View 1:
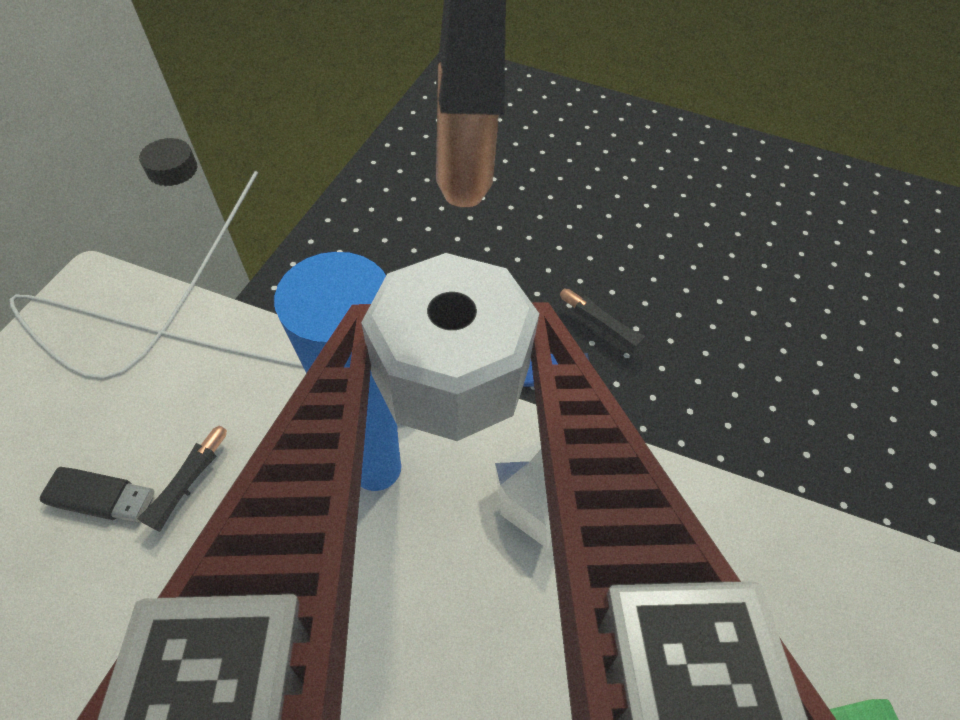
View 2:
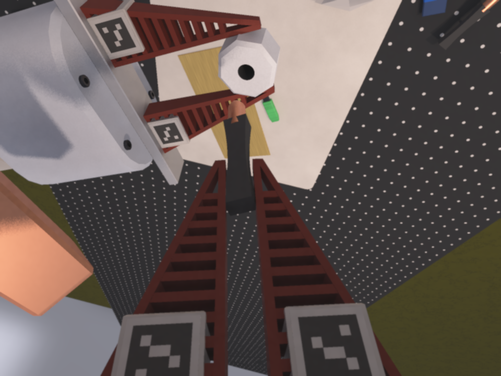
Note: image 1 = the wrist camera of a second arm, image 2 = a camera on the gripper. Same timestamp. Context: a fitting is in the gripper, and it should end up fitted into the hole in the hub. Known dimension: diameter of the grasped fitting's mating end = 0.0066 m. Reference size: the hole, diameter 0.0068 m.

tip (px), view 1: (463, 197)
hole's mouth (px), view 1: (451, 310)
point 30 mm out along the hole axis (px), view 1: (451, 135)
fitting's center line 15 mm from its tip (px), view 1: (470, 64)
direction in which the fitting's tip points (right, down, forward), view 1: [-0.06, 0.72, 0.69]
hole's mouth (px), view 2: (246, 72)
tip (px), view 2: (236, 105)
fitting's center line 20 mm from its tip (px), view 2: (237, 138)
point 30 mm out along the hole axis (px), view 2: (232, 115)
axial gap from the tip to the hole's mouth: 21.7 mm
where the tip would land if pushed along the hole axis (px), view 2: (246, 75)
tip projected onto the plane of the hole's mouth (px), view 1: (461, 312)
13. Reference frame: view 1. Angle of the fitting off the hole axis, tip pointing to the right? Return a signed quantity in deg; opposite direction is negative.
-2
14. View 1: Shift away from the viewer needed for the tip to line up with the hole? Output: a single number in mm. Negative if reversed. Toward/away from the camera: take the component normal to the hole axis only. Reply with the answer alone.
0.3
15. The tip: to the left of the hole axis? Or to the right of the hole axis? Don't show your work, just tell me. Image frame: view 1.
right
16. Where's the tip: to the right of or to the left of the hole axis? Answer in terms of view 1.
right
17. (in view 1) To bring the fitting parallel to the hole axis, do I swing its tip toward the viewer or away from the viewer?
away
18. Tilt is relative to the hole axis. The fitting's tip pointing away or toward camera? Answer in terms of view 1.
toward
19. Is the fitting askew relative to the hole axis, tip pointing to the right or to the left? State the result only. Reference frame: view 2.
left
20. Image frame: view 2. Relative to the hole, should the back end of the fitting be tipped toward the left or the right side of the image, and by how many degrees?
Toward the left side, 12 degrees
